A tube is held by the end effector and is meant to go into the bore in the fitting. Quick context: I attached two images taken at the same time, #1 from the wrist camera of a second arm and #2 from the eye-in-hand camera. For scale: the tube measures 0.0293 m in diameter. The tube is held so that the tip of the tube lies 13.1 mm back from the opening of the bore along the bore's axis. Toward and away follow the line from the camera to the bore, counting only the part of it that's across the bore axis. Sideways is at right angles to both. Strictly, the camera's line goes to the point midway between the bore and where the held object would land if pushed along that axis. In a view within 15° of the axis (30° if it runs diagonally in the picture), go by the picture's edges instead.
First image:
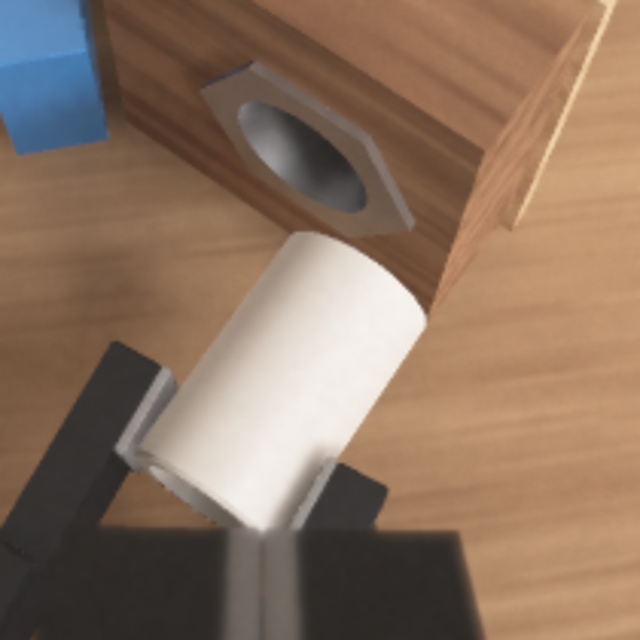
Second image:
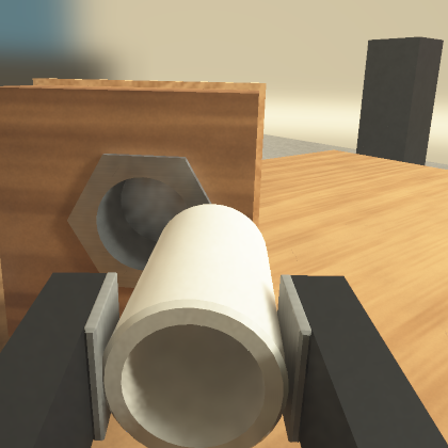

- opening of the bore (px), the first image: (301,158)
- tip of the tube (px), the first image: (356,283)
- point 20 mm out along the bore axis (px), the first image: (236,238)
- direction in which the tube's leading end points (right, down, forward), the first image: [0.56, -0.77, 0.32]
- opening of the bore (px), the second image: (143,225)
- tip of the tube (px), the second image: (211,257)
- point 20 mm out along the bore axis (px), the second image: (123,252)
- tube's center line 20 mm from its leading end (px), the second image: (205,295)
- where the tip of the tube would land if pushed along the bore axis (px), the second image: (216,238)
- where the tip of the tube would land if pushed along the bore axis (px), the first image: (397,229)
